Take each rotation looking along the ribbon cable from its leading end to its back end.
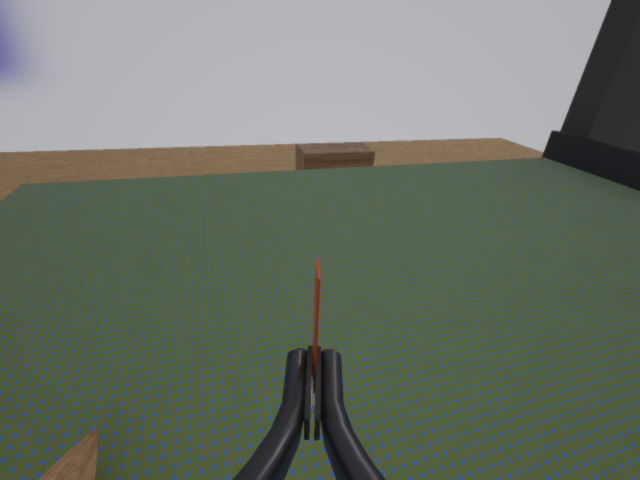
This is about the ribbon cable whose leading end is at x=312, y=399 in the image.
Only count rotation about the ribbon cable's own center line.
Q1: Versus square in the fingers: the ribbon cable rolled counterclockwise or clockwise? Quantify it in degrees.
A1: 4° clockwise
